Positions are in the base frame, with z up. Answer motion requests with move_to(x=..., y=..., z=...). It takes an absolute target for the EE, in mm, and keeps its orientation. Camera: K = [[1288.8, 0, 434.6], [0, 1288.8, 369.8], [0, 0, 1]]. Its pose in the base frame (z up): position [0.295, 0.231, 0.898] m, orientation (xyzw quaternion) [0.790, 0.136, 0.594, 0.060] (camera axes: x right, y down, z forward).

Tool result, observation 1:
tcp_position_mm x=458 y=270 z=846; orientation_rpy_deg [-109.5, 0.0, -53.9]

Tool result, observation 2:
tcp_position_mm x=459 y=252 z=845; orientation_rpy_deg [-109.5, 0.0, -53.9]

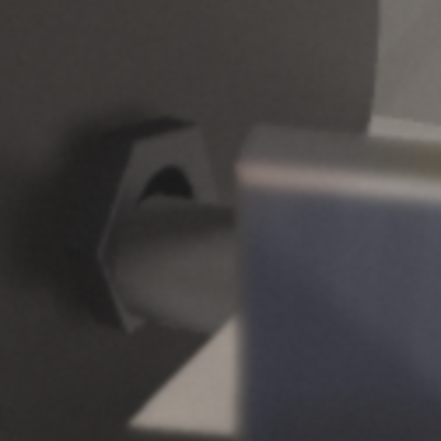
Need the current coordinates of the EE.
x=459 y=252 z=845

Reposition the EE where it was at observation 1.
move_to(x=458, y=270, z=846)

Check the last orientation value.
[-109.5, 0.0, -53.9]
